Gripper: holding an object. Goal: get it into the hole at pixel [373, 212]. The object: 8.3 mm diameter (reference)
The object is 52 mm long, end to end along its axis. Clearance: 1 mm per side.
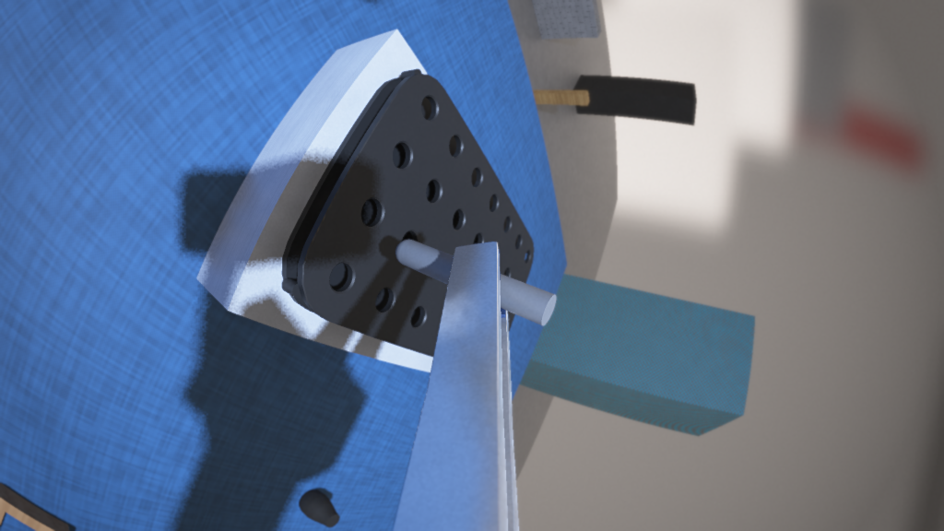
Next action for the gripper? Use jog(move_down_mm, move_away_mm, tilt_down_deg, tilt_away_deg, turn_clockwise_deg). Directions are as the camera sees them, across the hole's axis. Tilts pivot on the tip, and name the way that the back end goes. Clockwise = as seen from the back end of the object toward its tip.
jog(-10.2, 3.0, -7, 1, 0)
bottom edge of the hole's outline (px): [370, 226]
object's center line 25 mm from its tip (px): [462, 275]
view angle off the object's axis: 49°
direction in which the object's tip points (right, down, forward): [-0.82, -0.31, 0.49]
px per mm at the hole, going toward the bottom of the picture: 2.8
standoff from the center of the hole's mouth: 18.8 mm
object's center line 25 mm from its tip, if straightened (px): [465, 264]
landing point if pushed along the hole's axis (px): [361, 239]
